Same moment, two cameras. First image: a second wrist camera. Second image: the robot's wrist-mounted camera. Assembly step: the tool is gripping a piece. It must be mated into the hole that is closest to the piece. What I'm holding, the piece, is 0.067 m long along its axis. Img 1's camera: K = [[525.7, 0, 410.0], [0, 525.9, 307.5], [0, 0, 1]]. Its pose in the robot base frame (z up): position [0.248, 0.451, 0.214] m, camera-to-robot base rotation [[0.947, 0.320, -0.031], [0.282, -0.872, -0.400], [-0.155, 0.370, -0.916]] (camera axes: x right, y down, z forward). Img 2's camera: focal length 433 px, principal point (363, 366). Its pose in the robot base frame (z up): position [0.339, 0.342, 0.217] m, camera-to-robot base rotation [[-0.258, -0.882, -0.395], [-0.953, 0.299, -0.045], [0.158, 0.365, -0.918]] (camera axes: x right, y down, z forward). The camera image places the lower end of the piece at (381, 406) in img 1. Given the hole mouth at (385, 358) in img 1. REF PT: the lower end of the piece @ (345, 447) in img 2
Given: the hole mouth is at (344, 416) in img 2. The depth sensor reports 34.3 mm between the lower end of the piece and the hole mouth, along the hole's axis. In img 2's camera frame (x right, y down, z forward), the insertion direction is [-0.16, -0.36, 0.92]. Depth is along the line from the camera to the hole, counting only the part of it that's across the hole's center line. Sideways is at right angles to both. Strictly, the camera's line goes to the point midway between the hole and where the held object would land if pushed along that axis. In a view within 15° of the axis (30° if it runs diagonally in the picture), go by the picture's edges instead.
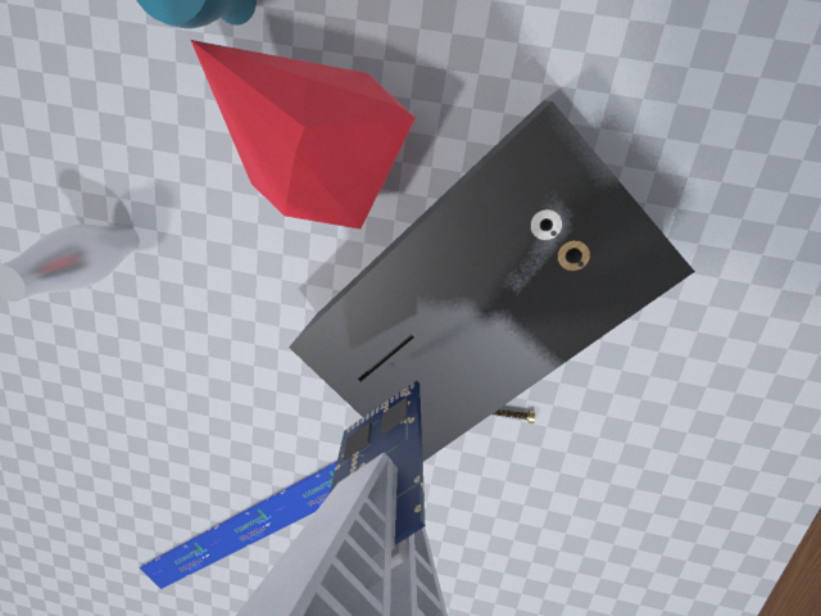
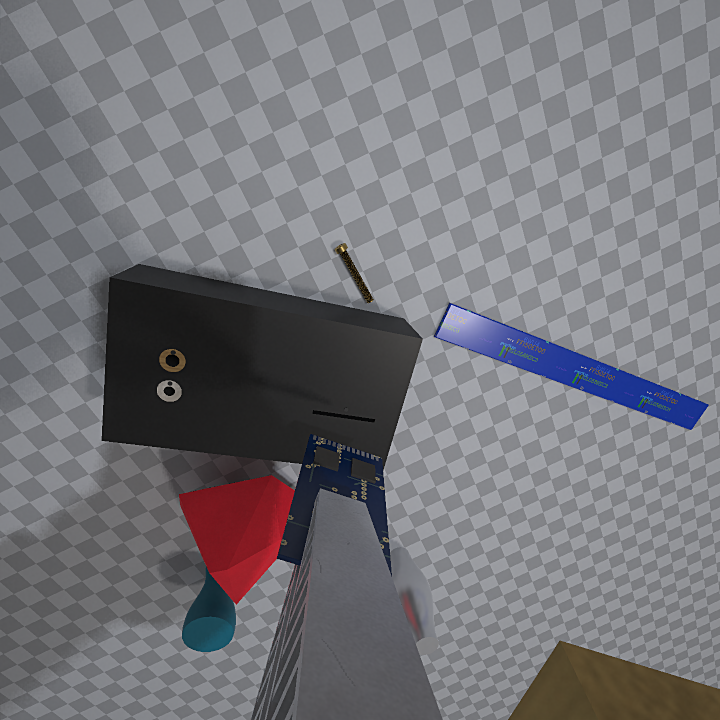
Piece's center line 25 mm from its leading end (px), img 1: (376, 448)
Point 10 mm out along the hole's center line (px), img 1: (379, 371)
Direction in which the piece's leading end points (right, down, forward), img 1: [0.00, -0.29, 0.96]
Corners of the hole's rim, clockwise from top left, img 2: (313, 410), (375, 419), (374, 422), (312, 413)
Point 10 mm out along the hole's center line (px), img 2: (346, 426)
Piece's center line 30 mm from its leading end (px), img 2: (342, 489)
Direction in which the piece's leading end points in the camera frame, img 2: [0.00, -0.29, 0.96]
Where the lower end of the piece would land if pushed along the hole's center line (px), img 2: (337, 408)
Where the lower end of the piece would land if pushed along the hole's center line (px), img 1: (399, 358)

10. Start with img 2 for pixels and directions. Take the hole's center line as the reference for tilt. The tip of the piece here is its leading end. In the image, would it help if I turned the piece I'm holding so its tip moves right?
No

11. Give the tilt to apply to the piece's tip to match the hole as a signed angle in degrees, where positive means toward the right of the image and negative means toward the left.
-8°

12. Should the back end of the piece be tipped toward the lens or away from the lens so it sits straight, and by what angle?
Away from the lens, 6°

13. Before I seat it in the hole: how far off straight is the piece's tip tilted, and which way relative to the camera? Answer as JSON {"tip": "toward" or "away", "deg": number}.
{"tip": "away", "deg": 6}

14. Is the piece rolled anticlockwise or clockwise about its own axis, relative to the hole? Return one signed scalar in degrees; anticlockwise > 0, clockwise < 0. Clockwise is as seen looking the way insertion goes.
-7

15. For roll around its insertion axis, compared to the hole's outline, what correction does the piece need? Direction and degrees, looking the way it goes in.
Counterclockwise 7°

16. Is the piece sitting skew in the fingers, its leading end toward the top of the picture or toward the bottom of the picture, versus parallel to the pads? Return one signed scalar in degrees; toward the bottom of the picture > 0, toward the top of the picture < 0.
0

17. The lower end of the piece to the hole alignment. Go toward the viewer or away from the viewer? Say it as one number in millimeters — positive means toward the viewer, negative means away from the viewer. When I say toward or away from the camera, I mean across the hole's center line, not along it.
-5.2

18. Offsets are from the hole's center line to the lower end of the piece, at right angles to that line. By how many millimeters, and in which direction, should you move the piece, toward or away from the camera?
5.2 mm away from the camera

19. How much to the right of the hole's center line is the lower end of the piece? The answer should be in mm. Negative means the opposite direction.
-2.4

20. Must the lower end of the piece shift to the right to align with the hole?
Yes

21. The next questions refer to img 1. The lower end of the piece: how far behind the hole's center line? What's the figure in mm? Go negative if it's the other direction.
-2.3

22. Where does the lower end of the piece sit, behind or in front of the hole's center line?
In front
